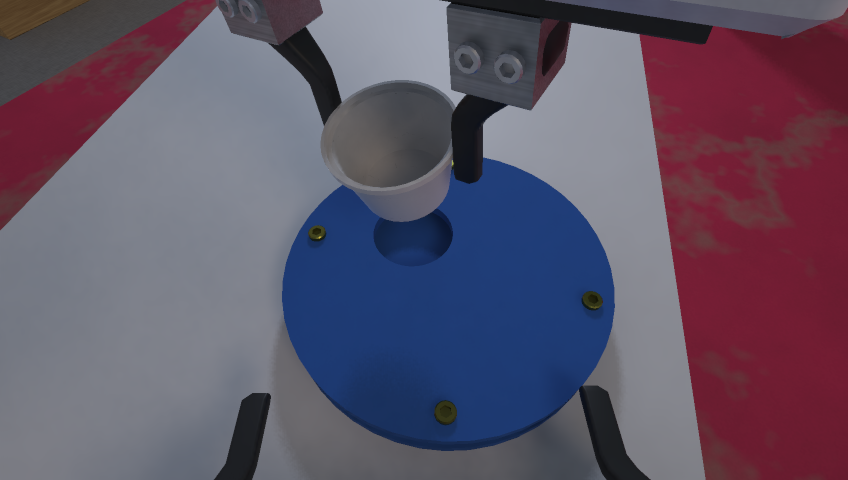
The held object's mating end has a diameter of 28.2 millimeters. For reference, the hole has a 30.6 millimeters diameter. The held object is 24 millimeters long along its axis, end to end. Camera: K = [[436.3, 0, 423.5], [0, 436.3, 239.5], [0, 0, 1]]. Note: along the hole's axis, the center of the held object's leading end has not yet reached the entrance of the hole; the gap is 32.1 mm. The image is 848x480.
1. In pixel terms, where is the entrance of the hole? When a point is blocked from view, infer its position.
(413, 232)
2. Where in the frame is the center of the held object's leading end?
(405, 183)
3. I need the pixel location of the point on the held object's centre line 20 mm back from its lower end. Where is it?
(392, 142)
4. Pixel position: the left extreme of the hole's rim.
(373, 235)
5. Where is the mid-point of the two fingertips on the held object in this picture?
(399, 155)
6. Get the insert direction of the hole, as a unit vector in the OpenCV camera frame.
[0.02, 0.59, 0.81]
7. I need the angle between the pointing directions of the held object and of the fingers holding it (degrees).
10°
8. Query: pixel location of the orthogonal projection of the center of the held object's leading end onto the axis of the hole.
(409, 173)
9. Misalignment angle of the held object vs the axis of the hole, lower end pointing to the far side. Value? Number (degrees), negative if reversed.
+8
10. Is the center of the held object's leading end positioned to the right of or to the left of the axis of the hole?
Left
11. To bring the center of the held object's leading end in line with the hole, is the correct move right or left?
Right
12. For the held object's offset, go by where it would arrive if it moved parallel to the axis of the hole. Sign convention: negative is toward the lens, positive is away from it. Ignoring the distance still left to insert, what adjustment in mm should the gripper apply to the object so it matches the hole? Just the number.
4.3
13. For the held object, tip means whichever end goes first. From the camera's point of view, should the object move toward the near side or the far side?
Toward the far side.
